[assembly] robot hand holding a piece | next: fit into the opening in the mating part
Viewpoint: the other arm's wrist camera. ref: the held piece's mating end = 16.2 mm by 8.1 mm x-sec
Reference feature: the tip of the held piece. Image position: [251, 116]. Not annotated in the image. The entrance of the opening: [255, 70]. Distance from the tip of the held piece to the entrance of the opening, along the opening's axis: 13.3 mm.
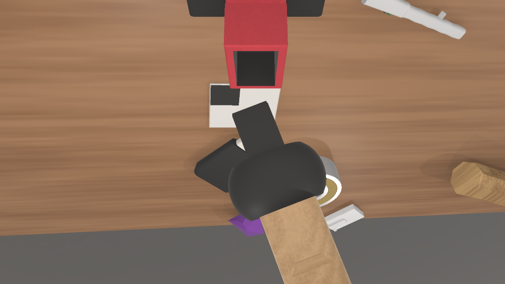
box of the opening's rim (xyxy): [233, 50, 278, 86]
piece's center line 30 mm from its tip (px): [299, 240]
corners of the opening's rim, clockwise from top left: [233, 50], [278, 50], [274, 86], [236, 86]
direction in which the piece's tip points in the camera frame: [-0.35, -0.91, 0.20]
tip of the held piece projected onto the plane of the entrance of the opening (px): [251, 64]
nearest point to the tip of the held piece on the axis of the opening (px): [255, 120]
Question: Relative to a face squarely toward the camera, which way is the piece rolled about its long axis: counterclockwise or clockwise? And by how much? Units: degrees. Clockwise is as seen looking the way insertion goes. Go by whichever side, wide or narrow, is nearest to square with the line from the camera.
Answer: clockwise, 1.5 degrees
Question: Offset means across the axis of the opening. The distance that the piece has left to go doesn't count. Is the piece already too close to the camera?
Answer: Yes
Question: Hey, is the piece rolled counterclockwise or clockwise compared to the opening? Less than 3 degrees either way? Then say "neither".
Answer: counterclockwise
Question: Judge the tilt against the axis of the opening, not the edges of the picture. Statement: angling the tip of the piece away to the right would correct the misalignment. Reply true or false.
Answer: true
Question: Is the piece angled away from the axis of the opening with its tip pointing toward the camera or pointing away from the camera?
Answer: toward
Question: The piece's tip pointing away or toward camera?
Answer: toward
